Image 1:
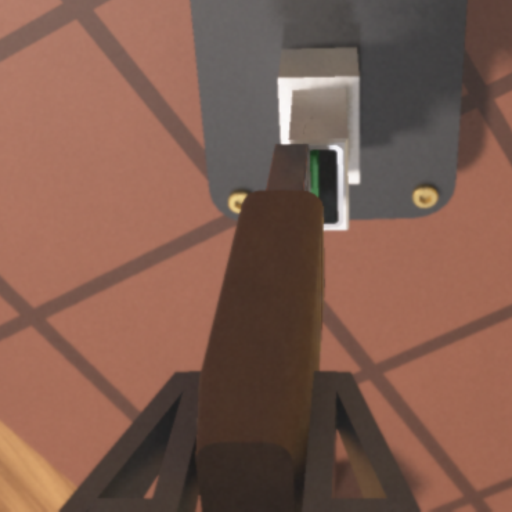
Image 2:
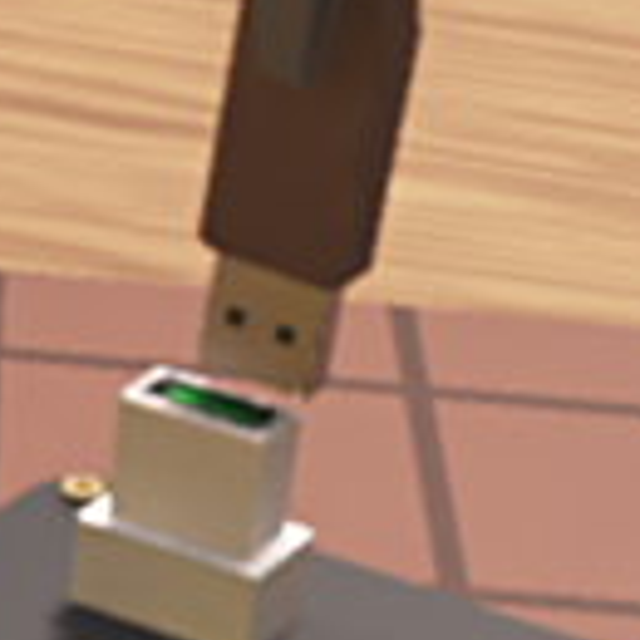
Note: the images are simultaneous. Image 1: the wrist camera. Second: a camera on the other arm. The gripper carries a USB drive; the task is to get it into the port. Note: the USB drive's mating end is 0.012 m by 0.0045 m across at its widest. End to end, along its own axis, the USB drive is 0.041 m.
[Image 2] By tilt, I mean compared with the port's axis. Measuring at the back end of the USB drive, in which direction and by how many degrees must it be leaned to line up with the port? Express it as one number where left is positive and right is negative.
+3.5°
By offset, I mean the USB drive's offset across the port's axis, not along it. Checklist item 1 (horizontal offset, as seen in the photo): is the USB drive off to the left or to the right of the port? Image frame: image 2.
Right
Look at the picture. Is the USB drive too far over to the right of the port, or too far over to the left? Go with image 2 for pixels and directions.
right
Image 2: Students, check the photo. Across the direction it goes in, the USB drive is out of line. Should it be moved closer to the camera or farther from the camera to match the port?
Closer
